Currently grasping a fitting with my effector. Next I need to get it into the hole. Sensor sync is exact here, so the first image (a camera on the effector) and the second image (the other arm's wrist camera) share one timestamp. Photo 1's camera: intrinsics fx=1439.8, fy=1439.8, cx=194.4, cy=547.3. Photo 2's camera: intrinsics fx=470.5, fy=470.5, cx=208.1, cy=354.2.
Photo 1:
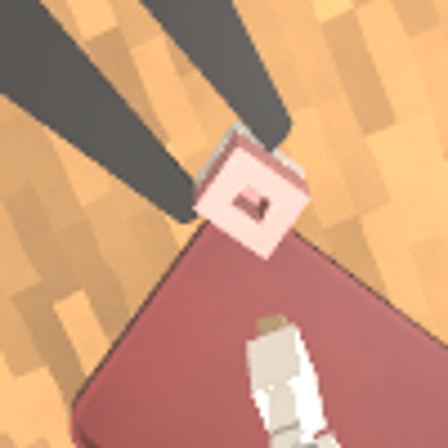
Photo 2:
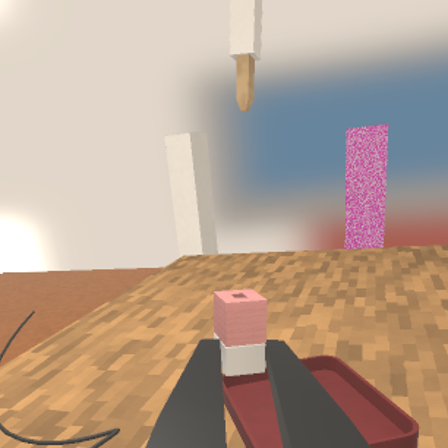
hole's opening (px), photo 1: (252, 203)
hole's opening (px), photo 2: (239, 295)
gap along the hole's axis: 69.2 mm
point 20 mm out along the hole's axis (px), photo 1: (254, 226)
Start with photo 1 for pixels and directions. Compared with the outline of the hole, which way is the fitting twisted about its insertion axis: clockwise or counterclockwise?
It's twisted clockwise.
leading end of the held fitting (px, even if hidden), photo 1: (275, 325)
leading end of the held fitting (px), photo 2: (244, 111)
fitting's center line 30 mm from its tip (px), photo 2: (246, 16)
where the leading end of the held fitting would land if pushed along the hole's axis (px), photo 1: (263, 228)
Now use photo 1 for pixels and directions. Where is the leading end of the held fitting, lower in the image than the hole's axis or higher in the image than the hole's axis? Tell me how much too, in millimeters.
lower, 5.5 mm
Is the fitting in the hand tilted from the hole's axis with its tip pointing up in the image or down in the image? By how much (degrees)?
up, 2 deg
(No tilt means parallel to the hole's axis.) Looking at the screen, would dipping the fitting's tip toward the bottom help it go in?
Yes
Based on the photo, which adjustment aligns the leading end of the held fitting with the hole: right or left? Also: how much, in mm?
left, 2.6 mm
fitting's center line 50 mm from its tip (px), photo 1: (293, 439)
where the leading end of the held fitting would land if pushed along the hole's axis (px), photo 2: (242, 292)
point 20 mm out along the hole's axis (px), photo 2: (239, 246)
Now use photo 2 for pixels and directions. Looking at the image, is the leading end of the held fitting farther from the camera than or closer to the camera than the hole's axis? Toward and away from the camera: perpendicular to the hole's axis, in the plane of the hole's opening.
farther
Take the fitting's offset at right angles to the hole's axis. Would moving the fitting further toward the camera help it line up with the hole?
Yes
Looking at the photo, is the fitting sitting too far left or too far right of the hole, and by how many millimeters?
Too far right, 1.4 mm
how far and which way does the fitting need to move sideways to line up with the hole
1.4 mm left
